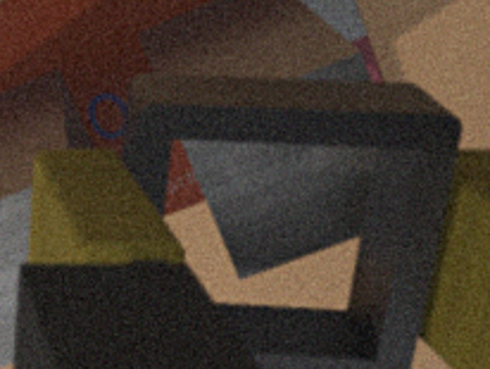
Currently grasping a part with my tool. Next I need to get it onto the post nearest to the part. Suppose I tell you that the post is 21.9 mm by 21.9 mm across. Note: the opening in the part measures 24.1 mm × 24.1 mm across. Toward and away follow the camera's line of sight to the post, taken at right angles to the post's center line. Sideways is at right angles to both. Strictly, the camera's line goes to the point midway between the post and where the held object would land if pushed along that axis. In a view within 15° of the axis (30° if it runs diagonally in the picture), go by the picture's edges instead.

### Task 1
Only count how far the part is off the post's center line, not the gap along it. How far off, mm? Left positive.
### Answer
6 mm
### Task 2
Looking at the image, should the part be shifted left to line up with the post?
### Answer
No
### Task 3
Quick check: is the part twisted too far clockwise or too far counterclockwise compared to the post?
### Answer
clockwise
